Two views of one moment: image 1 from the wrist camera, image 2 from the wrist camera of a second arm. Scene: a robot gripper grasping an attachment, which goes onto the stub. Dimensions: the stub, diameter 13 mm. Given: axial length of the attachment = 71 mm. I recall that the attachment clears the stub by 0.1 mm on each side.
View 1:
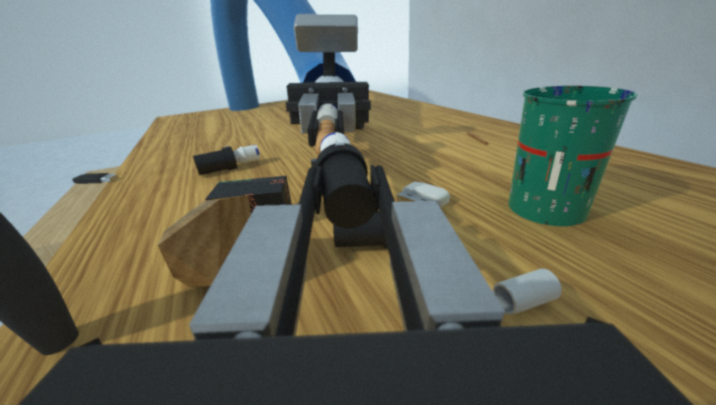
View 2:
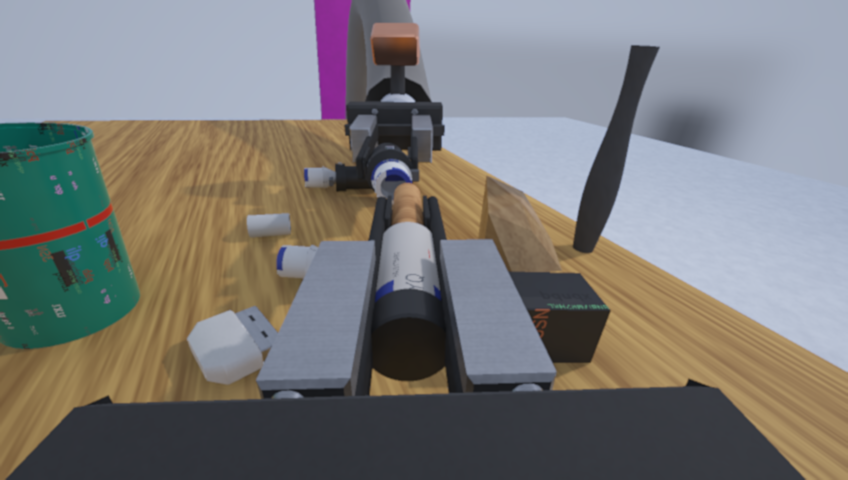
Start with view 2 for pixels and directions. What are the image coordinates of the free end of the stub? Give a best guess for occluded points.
(407, 194)

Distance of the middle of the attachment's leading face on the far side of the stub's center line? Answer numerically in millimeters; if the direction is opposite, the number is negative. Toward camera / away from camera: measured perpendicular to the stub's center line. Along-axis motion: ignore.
-2.7

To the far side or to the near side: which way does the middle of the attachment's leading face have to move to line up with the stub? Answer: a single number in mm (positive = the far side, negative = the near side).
2.7

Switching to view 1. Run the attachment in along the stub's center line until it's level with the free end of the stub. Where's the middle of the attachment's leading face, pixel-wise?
(335, 146)

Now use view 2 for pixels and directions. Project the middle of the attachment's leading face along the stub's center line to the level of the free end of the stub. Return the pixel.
(393, 188)

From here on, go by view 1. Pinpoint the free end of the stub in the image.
(325, 151)

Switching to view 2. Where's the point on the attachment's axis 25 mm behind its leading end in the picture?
(391, 176)

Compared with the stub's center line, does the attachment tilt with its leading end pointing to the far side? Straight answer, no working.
no

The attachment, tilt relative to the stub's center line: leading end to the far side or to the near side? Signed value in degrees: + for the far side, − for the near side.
-3

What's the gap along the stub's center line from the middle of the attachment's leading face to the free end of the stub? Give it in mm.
1.4 mm

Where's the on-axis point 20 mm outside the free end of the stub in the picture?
(407, 182)

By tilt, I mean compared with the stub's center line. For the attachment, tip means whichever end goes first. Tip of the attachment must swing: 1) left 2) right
1

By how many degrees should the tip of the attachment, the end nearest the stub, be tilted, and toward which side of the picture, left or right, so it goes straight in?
5° to the left

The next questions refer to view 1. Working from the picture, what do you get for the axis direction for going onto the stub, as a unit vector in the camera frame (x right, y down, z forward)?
[-0.06, -0.49, 0.87]

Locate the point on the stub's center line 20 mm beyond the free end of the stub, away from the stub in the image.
(324, 162)

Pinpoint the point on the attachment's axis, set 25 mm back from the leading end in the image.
(339, 163)

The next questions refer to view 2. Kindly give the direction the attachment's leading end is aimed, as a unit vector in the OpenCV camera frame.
[0.14, 0.39, -0.91]

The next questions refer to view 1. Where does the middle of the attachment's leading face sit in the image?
(335, 146)

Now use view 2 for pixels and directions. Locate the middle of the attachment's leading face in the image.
(393, 187)

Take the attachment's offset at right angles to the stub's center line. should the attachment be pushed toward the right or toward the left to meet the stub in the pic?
toward the right

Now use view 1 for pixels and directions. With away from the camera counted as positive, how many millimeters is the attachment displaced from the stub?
-3.7 mm

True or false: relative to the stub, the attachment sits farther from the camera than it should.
False
